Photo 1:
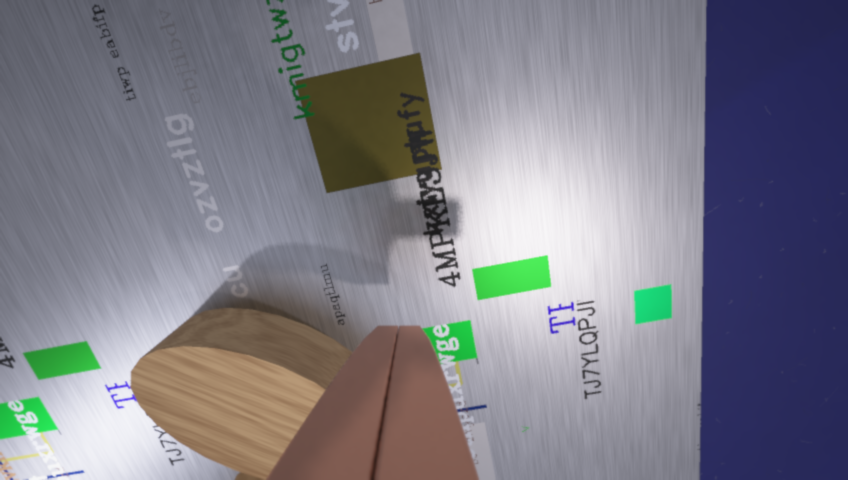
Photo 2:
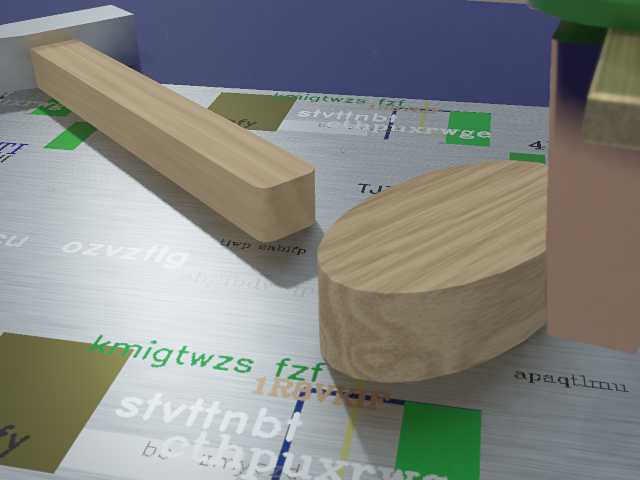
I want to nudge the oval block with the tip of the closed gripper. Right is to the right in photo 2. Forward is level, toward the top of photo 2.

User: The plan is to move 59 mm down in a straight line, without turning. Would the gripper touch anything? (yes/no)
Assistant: yes
